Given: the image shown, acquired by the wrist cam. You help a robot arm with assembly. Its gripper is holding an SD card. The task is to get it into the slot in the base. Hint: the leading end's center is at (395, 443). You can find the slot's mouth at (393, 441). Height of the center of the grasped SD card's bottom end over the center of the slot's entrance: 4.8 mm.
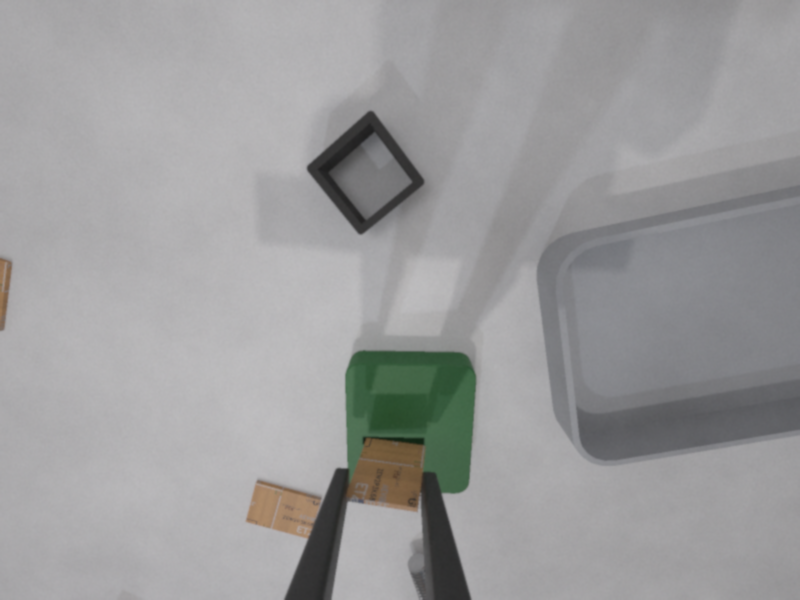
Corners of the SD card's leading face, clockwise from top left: (366, 437), (425, 445), (425, 450), (366, 442)
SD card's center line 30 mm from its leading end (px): (382, 499)
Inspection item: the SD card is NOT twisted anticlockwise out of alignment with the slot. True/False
True
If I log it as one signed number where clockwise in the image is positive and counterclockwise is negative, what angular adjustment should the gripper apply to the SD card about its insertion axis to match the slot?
-2°
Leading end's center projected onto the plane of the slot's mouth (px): (396, 436)
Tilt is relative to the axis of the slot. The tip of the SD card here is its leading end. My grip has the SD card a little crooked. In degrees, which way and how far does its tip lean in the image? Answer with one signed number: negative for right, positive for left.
-7°
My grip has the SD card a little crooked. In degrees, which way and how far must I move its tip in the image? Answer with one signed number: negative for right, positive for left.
7°
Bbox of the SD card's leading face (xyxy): [366, 437, 425, 450]
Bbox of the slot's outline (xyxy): [362, 436, 424, 445]
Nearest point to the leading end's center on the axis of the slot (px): (393, 448)
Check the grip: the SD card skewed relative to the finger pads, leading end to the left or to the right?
Right
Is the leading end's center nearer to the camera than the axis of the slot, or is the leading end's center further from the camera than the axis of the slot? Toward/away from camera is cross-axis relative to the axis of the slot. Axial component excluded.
Nearer
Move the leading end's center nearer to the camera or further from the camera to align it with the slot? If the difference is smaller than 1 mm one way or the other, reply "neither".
Further
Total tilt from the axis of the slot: 7°
